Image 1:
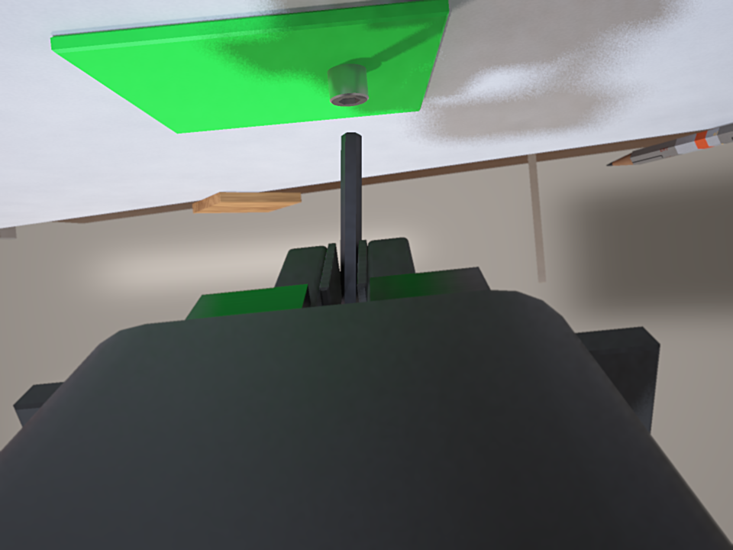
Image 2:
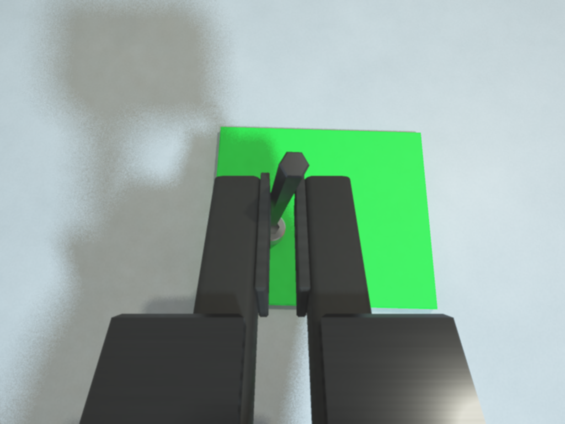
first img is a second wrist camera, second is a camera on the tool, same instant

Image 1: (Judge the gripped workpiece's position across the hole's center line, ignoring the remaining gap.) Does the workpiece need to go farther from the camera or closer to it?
Closer to the camera, by 0.7 mm.
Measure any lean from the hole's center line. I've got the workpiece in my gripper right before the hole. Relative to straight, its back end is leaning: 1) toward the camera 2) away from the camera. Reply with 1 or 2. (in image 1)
1
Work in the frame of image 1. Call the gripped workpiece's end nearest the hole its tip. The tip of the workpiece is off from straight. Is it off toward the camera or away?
away
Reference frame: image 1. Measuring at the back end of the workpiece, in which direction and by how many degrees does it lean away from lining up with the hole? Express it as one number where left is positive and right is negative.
+5°
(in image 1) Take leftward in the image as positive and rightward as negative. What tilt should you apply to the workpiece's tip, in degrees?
5°
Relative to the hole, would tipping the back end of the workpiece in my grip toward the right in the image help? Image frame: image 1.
Yes
